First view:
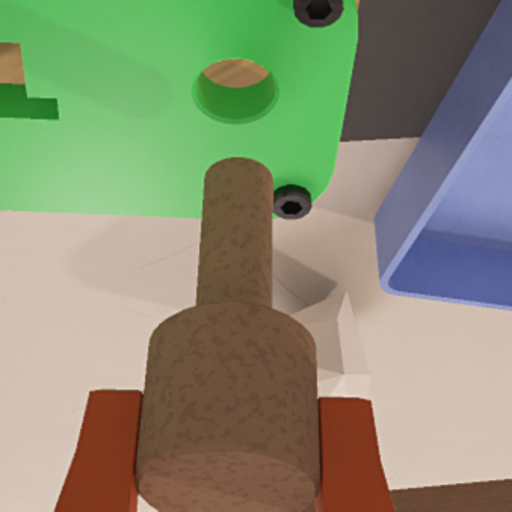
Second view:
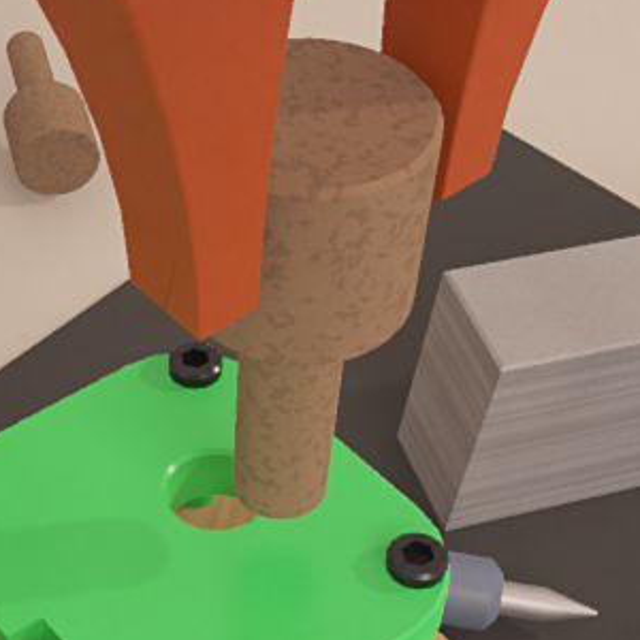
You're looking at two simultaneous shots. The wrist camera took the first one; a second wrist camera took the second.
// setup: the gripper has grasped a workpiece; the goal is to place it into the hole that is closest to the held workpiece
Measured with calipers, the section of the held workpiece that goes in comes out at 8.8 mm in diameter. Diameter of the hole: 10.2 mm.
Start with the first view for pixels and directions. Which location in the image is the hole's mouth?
x=235, y=92
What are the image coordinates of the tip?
x=238, y=180
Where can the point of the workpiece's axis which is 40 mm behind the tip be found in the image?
x=227, y=479
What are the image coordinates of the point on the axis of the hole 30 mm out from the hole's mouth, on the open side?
x=232, y=280
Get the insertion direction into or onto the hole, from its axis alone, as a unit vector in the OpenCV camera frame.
[0.00, -0.71, 0.70]
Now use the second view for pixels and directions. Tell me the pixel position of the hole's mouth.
x=216, y=488
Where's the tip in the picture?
x=279, y=482
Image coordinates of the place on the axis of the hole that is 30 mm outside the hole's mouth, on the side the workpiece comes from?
x=219, y=251
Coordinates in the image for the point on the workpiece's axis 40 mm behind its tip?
x=310, y=124
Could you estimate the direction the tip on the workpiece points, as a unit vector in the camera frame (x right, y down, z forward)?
[0.00, 0.63, 0.78]
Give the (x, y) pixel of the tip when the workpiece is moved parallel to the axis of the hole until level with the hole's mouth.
x=276, y=534
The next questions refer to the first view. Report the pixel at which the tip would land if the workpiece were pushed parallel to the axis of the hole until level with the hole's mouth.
x=239, y=139
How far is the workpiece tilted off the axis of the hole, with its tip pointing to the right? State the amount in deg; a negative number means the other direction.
1
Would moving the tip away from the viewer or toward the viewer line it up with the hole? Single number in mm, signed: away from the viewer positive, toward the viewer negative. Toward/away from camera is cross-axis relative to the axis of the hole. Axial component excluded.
-8.3
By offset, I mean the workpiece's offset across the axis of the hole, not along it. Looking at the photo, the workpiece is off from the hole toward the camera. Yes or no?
No
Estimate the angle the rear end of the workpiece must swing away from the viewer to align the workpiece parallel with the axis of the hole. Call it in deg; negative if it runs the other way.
-2
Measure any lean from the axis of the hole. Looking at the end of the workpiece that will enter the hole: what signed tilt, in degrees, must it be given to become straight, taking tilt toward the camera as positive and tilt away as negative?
-2°
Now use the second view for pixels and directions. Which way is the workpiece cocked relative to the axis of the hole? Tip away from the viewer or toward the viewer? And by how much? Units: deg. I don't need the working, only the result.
Away, 2°
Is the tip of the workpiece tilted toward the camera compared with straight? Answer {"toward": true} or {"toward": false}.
{"toward": false}
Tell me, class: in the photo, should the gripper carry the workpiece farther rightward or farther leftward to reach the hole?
It should carry it farther leftward.
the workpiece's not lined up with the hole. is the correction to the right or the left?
to the left
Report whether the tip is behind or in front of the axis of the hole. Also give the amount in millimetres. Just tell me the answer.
In front, 5.7 mm
